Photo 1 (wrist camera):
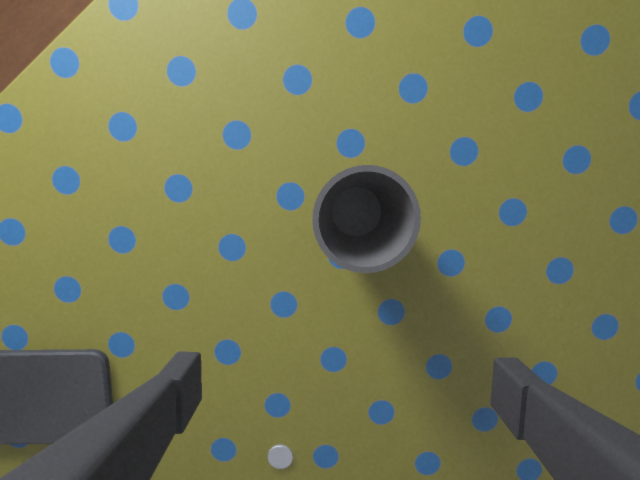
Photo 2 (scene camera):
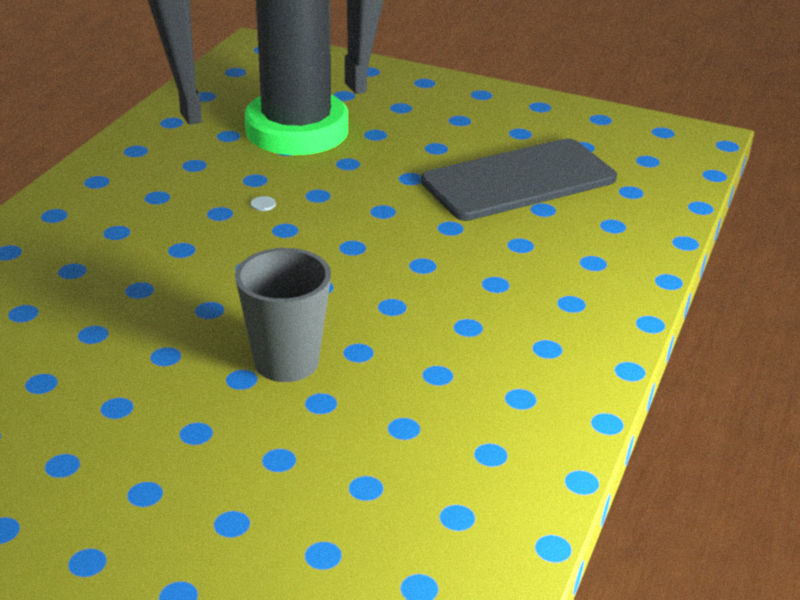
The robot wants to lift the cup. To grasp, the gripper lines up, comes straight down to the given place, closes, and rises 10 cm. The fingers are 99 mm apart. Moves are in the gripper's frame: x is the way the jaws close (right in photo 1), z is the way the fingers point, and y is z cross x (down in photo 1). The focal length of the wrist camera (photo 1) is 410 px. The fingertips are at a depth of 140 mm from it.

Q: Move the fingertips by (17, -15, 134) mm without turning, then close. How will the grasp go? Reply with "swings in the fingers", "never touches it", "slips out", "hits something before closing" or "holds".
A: slips out
